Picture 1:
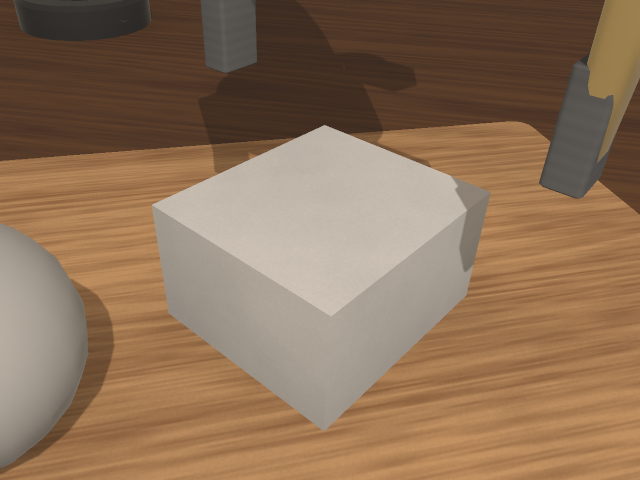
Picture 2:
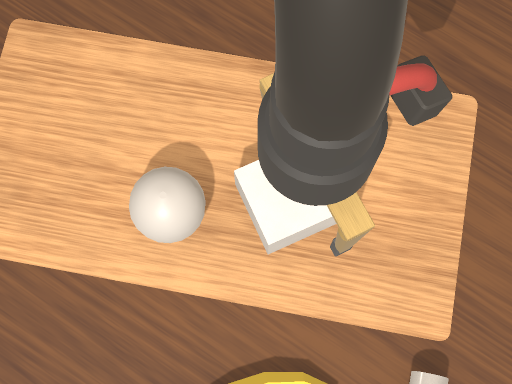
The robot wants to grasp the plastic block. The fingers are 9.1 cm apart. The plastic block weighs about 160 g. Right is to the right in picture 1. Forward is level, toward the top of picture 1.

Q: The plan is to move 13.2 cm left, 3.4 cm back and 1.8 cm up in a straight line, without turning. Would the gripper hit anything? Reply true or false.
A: false
